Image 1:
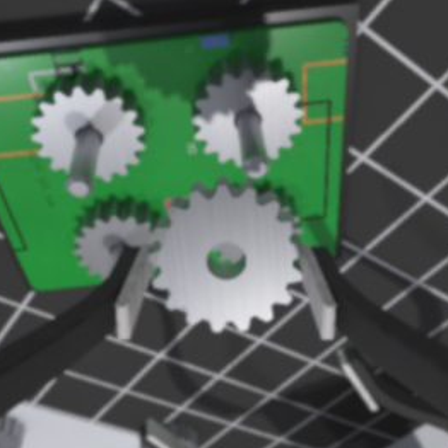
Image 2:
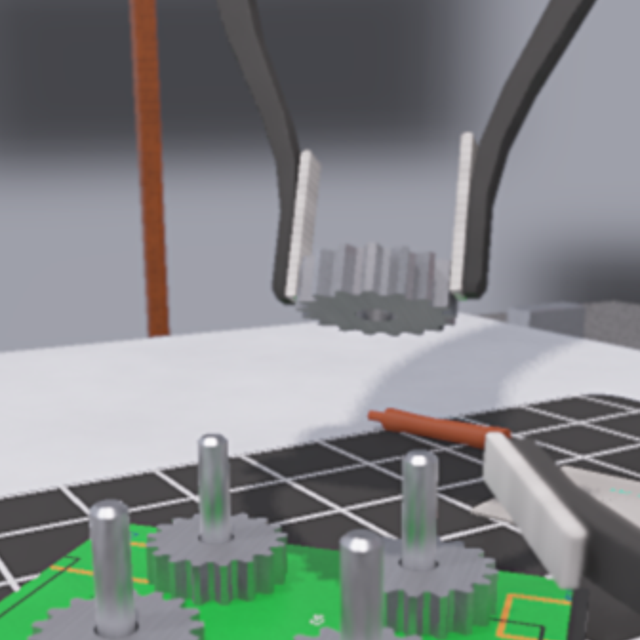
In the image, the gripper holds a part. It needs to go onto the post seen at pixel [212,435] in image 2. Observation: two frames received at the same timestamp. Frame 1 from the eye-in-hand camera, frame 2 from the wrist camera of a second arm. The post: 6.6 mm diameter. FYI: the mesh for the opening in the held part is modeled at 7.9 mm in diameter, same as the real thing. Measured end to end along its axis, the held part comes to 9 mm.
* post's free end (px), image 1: (78, 189)
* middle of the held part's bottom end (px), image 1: (226, 247)
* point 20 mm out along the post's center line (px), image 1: (67, 245)
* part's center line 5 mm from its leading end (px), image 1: (226, 255)
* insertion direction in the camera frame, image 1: [-0.07, -0.67, 0.74]
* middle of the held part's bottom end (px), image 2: (375, 315)
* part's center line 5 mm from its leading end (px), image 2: (377, 289)
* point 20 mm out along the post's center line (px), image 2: (208, 341)
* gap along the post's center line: 26.2 mm
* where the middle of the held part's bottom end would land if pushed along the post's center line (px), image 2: (374, 449)
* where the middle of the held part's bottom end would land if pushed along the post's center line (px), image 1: (219, 172)
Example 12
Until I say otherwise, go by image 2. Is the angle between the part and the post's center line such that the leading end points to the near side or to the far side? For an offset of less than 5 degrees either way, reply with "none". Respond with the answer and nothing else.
near side
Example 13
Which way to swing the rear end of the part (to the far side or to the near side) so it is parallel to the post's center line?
near side
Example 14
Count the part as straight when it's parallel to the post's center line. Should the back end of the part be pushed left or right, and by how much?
Left, 7°
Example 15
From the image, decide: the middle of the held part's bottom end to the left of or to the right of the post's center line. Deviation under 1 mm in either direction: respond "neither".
right
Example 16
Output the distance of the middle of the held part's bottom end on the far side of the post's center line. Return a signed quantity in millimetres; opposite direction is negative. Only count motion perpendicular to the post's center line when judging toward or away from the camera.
-10.9
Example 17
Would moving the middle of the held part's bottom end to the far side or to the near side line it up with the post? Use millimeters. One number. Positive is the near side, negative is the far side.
-10.9
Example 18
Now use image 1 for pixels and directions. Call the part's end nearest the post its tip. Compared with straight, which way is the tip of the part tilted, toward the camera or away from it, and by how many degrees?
Away from the camera, 25°
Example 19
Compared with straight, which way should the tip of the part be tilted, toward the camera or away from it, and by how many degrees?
Toward the camera, 25°
